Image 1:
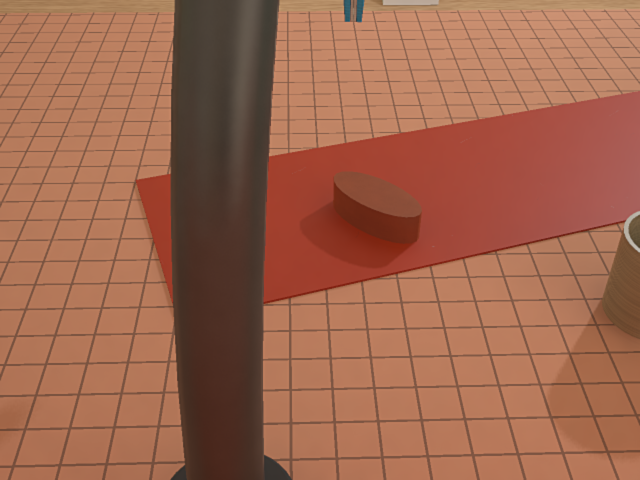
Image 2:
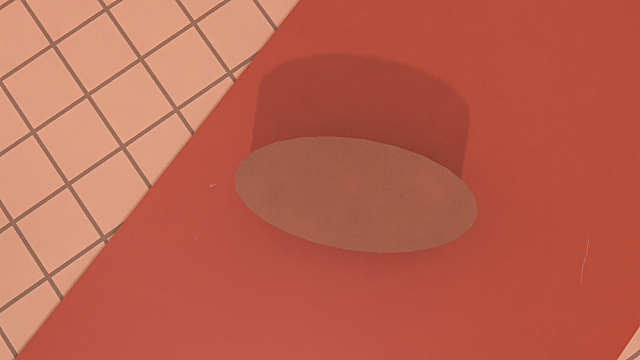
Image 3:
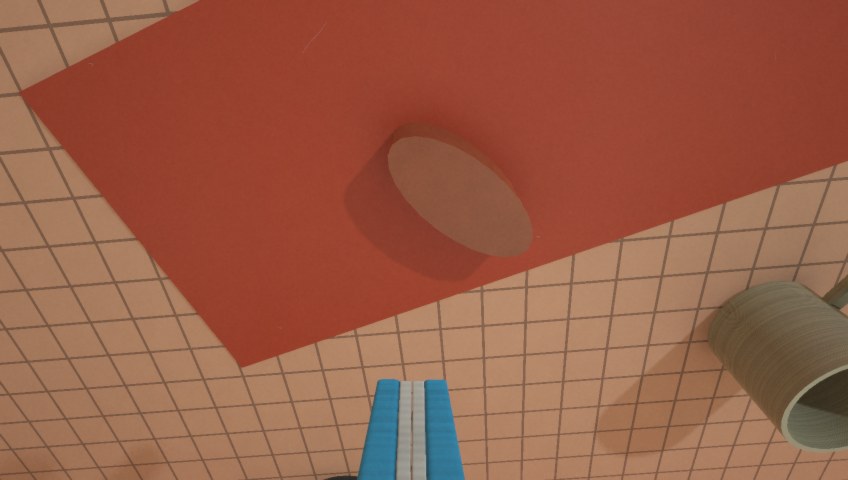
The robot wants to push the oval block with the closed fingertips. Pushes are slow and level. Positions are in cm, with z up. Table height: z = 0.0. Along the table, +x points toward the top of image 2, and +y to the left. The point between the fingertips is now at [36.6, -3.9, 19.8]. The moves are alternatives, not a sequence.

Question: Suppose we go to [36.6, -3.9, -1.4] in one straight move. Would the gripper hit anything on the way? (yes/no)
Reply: yes

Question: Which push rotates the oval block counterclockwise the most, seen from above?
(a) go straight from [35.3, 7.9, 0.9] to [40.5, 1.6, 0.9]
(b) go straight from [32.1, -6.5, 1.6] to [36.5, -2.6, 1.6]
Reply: (b)

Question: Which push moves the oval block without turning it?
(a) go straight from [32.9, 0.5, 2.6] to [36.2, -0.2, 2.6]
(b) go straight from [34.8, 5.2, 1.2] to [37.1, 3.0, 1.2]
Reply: (a)

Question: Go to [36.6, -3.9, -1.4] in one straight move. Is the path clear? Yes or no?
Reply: No

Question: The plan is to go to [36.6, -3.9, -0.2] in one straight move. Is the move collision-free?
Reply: No

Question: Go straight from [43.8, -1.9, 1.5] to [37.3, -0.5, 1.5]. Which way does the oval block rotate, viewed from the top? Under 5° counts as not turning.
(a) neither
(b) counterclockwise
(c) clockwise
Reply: a
